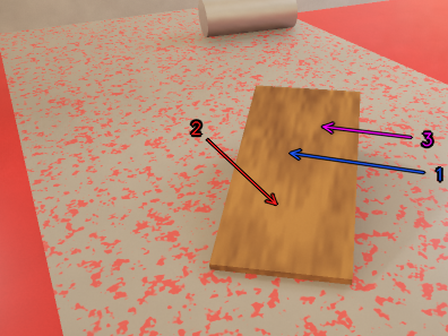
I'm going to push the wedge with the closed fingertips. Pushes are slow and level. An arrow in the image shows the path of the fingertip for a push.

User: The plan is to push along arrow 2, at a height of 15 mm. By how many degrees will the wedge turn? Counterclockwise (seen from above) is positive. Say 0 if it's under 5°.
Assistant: 30
